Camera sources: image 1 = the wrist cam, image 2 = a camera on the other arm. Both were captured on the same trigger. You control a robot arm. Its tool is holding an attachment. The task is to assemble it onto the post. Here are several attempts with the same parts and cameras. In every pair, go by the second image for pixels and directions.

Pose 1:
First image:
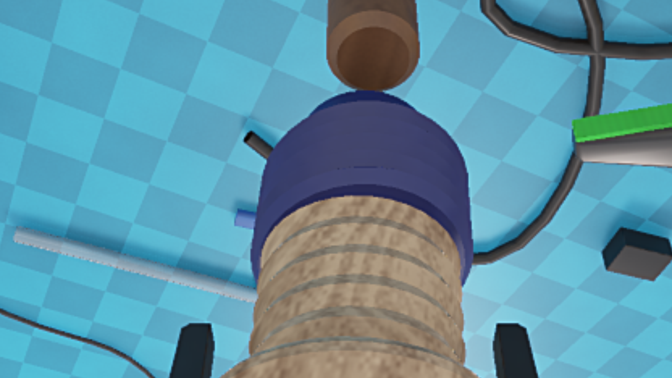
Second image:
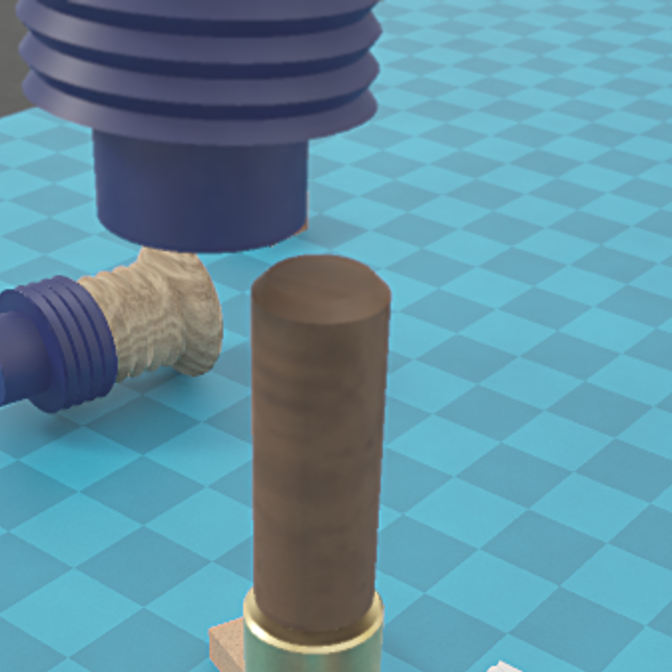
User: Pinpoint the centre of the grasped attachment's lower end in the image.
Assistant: [202, 215]
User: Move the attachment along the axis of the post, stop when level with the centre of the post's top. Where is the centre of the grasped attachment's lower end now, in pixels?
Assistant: [204, 257]

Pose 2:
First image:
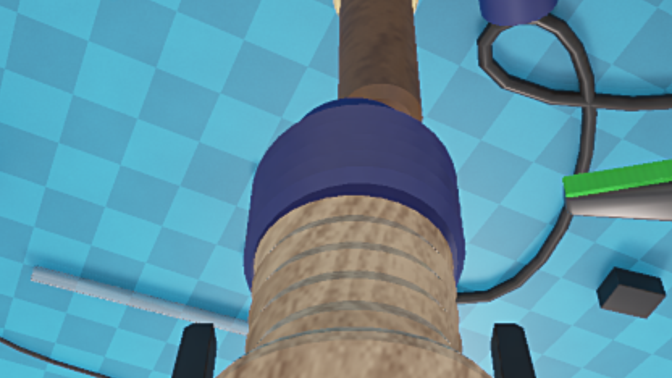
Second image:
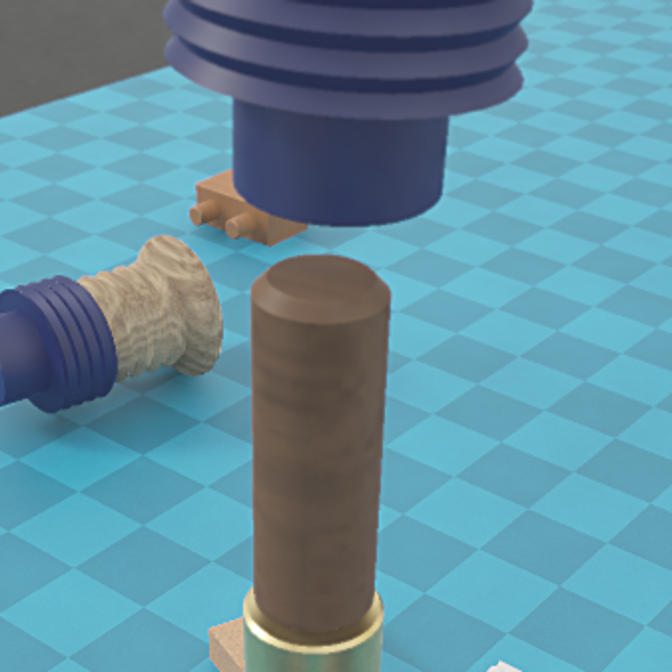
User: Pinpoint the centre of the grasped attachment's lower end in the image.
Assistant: [337, 186]
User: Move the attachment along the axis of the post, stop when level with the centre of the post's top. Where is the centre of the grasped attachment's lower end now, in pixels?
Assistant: [335, 259]

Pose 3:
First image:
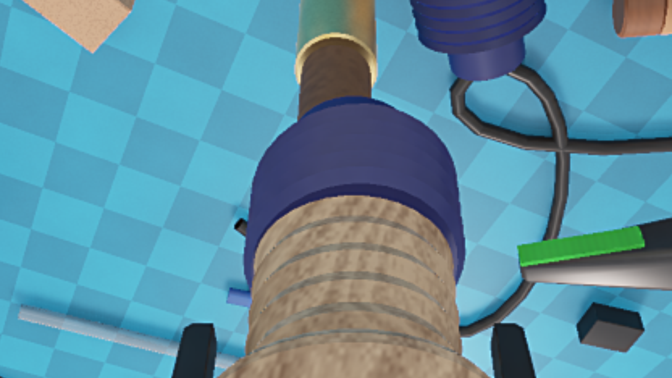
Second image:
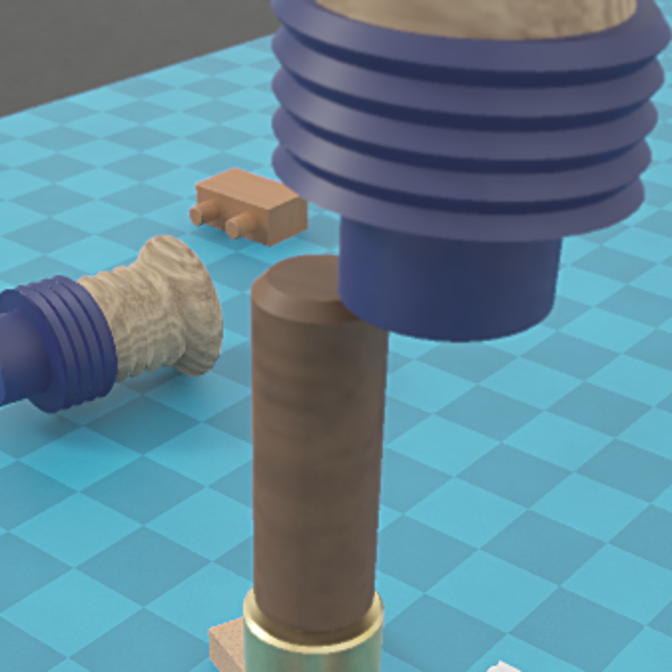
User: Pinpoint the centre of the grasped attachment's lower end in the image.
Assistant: [445, 293]
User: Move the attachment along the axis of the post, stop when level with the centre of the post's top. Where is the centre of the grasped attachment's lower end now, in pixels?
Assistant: [444, 308]

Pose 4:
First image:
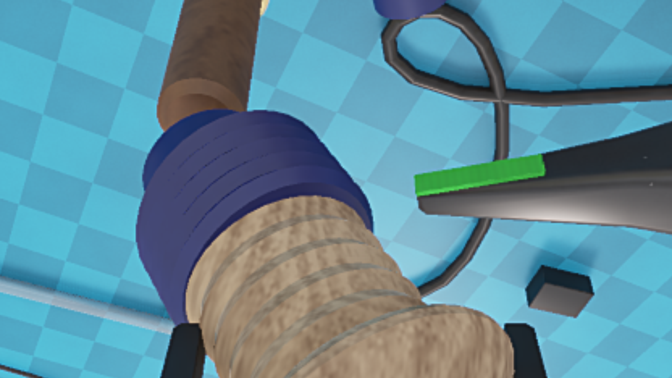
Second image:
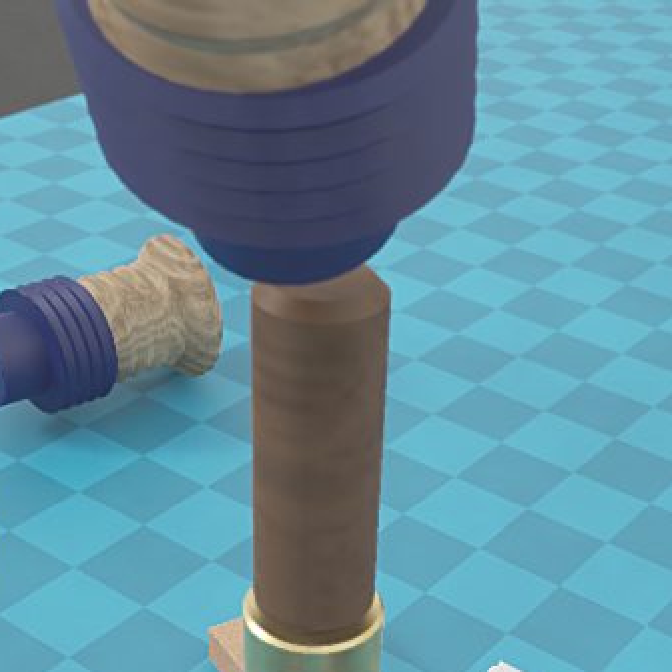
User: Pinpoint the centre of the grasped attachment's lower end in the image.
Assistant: [295, 199]
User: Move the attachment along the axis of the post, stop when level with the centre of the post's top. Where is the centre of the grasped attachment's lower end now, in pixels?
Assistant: [295, 281]
